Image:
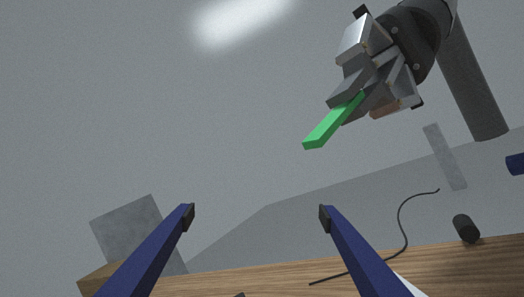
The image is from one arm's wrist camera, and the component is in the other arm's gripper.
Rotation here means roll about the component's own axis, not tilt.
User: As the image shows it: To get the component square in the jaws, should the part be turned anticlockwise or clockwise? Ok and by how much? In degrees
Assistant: anticlockwise, 11 degrees
